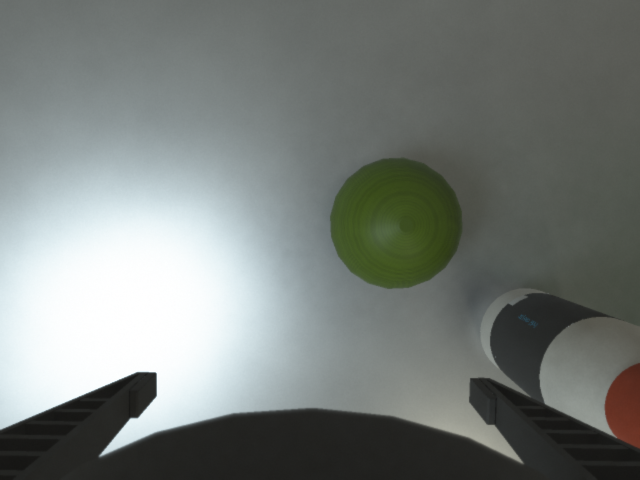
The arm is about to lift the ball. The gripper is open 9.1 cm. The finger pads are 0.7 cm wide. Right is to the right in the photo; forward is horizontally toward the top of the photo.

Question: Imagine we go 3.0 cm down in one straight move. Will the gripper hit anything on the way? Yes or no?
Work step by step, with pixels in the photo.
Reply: Path of the gripper's tip: [313, 387] to [314, 358]
Height above the table: 10.5 cm to 7.5 cm
Nothing is in the way.
Answer: No
